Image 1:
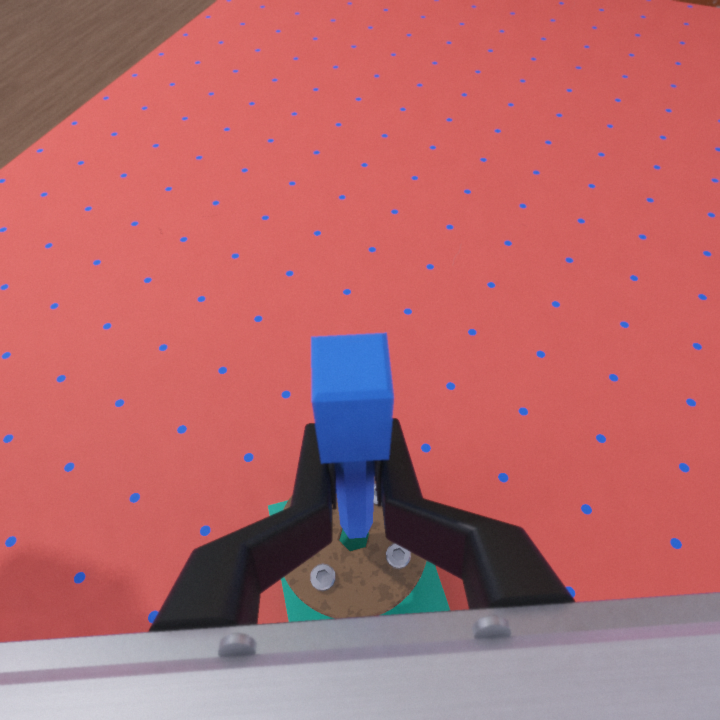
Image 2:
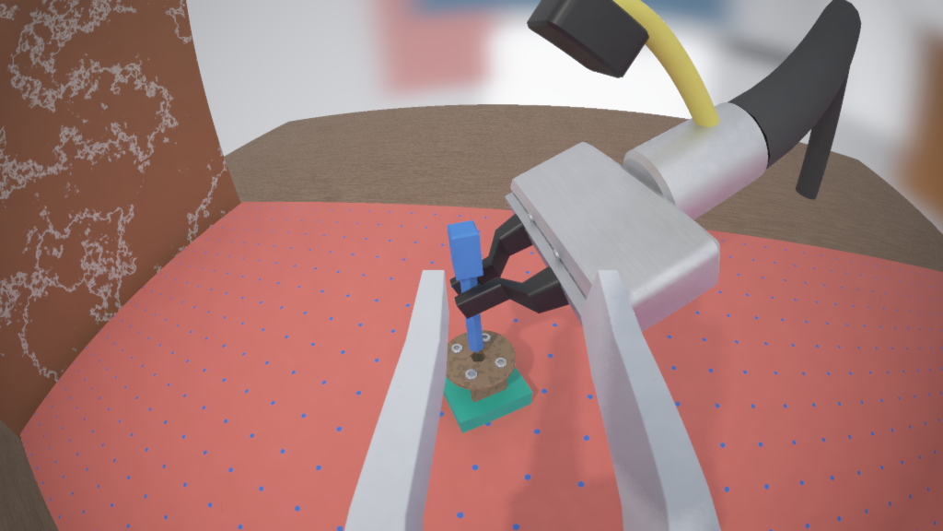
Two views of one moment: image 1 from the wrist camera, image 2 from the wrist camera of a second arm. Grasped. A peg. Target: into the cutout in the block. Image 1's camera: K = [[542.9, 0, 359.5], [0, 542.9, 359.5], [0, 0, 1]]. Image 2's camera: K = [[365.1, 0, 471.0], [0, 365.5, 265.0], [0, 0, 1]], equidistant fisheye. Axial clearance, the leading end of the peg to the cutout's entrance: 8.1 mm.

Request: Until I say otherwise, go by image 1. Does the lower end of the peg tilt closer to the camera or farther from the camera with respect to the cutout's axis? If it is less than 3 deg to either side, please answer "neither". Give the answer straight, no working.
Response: neither
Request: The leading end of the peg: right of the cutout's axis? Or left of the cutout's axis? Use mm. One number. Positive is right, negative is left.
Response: 1
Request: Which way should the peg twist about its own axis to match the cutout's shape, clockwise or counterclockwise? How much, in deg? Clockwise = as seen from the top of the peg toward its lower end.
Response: 12 deg counterclockwise
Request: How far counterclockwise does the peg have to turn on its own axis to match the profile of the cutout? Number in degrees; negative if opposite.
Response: 12
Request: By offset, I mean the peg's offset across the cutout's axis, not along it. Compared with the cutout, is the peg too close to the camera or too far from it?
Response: Too far
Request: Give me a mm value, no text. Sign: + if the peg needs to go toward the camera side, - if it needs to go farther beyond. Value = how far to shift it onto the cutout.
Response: 1
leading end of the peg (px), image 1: (356,523)
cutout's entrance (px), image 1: (354,535)
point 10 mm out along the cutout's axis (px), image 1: (353,524)
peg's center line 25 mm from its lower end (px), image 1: (355,489)
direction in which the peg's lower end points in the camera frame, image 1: [0.01, 0.57, 0.82]
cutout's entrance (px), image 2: (478,356)
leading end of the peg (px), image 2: (476,346)
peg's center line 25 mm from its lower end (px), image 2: (472,315)
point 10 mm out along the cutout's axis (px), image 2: (477,345)
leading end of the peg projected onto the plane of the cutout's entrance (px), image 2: (477,355)
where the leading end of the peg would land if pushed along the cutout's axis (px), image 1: (357,532)
